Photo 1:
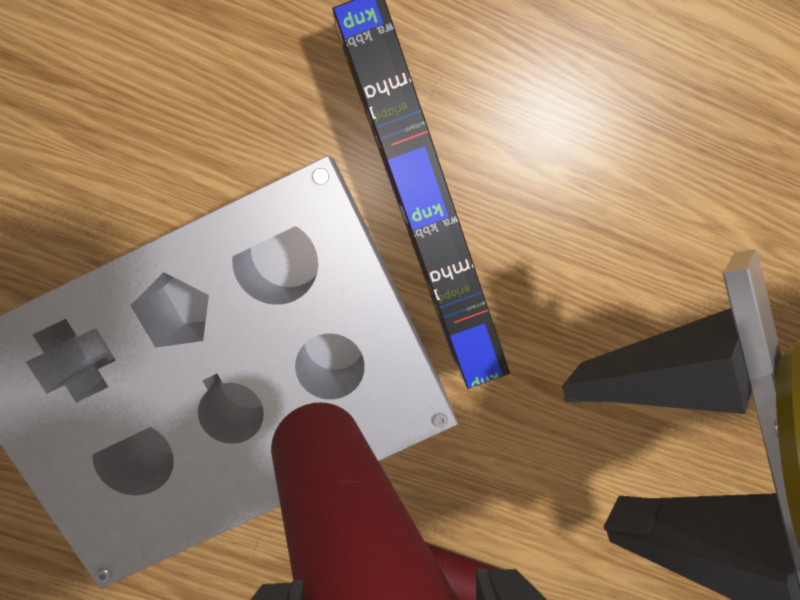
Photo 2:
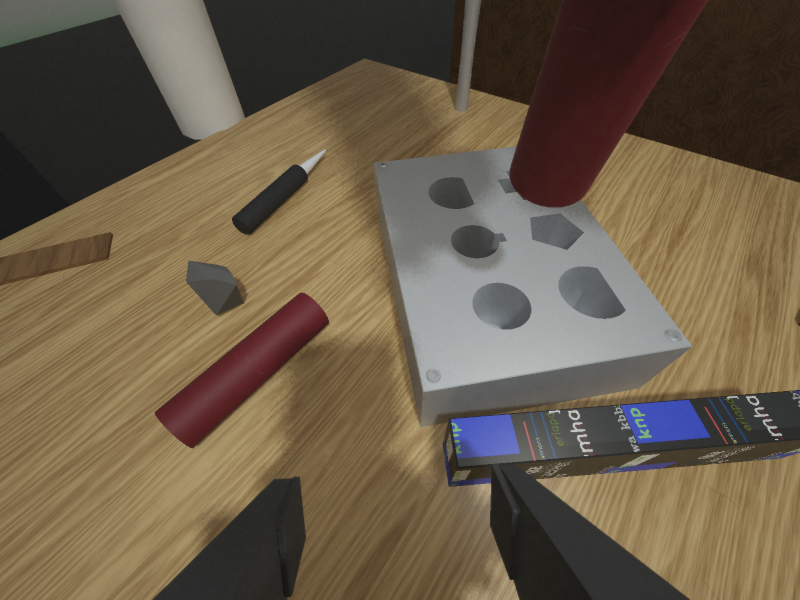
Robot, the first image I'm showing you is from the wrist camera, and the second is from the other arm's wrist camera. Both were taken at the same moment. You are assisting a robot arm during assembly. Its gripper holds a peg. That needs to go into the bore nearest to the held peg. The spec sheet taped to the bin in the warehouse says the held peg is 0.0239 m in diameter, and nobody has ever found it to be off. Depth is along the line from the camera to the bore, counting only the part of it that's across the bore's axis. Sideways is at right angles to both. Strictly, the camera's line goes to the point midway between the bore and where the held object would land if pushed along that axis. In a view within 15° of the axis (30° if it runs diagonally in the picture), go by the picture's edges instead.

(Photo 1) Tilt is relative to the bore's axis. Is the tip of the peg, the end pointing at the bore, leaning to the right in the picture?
No

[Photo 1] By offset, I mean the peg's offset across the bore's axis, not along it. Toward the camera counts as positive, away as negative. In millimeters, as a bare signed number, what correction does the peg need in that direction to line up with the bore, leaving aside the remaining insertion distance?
-0.9

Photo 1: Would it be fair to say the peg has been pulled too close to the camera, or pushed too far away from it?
pulled

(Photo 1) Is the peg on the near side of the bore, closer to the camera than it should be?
Yes

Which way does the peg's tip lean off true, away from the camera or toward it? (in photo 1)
Away
